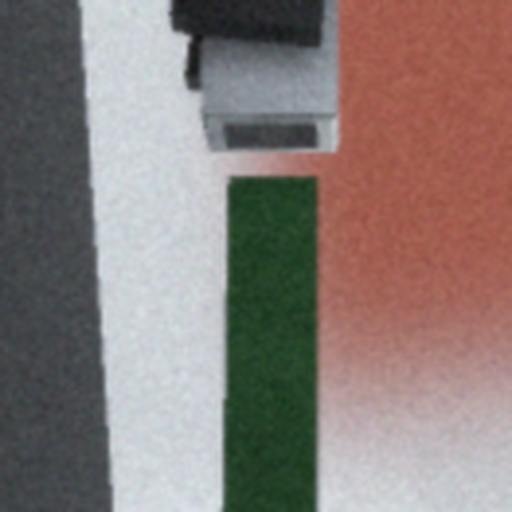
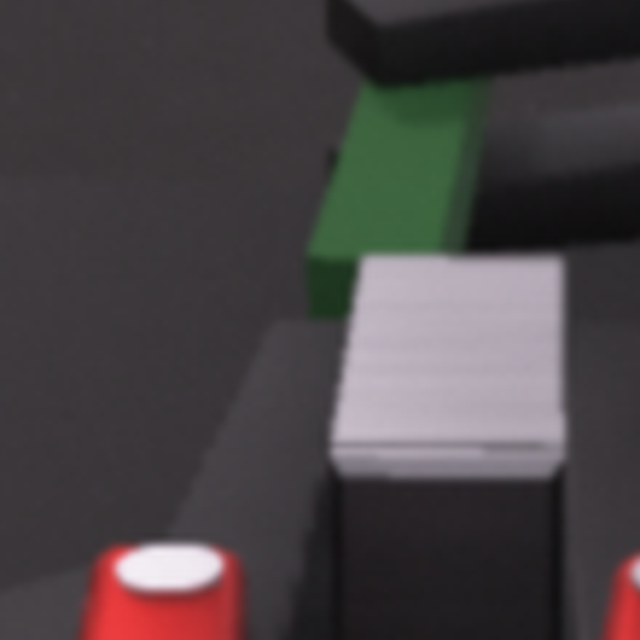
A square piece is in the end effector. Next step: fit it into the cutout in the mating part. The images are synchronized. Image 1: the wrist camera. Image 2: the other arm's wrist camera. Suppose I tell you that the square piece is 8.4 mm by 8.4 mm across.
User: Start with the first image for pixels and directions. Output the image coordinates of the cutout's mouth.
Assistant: (270, 136)
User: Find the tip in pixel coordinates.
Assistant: (274, 189)
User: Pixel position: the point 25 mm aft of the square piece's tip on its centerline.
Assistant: (272, 458)
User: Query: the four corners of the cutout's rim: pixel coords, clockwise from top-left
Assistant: (221, 122), (317, 123), (317, 149), (226, 148)
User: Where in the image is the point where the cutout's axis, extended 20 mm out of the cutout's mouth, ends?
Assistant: (267, 354)
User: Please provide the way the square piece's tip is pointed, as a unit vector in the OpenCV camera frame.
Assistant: [0.02, -0.92, 0.38]
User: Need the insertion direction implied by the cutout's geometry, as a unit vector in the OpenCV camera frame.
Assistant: [0.02, -0.94, 0.34]
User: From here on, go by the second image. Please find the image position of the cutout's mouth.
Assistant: (462, 348)
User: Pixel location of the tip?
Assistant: (372, 321)
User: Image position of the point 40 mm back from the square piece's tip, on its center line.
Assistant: (426, 104)
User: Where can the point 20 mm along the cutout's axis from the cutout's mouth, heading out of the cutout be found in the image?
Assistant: (470, 225)
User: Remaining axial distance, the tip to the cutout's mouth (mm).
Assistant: 4 mm
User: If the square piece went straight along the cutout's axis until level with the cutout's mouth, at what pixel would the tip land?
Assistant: (368, 344)
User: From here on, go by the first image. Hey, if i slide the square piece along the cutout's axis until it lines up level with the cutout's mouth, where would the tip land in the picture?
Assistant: (274, 153)
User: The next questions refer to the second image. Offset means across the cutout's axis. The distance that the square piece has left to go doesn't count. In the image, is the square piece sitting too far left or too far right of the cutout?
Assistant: Left
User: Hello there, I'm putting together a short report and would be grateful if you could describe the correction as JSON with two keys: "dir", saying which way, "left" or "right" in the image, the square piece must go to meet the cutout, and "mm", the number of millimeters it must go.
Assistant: {"dir": "right", "mm": 6}
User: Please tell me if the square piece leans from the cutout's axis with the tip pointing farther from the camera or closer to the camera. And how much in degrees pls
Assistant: farther, 1°
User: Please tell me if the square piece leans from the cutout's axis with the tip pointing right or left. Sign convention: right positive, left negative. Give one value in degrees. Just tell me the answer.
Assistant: -2
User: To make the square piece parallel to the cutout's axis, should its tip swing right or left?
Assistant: right
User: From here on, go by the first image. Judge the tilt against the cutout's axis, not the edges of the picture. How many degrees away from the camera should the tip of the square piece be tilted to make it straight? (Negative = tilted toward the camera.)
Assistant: -3°
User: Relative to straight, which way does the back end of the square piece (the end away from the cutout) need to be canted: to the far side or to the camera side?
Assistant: Far side
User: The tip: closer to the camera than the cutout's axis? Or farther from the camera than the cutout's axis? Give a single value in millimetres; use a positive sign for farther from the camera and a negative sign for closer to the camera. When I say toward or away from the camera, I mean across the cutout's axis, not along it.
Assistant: +6
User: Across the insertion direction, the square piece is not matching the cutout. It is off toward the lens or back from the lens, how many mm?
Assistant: Back from the lens, 6 mm.
